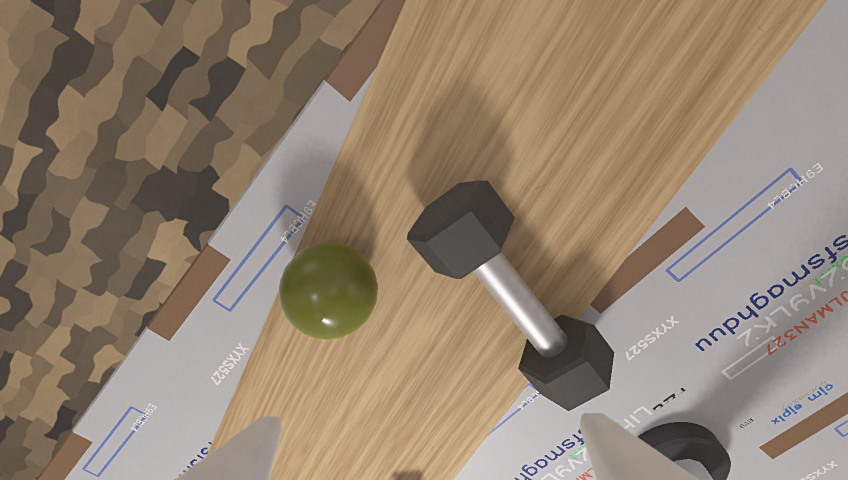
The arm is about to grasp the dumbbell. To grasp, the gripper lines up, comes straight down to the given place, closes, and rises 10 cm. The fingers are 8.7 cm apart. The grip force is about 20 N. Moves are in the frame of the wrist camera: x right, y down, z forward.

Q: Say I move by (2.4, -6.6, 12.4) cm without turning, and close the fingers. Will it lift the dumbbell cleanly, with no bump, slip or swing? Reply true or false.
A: false

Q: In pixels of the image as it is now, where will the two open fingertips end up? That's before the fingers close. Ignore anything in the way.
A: (393, 218) and (544, 215)

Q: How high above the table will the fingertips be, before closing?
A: 6.2 cm

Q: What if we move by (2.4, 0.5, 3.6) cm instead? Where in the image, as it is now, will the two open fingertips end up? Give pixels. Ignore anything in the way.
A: (378, 397) and (610, 394)

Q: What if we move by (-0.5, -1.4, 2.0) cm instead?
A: (284, 358) and (543, 355)
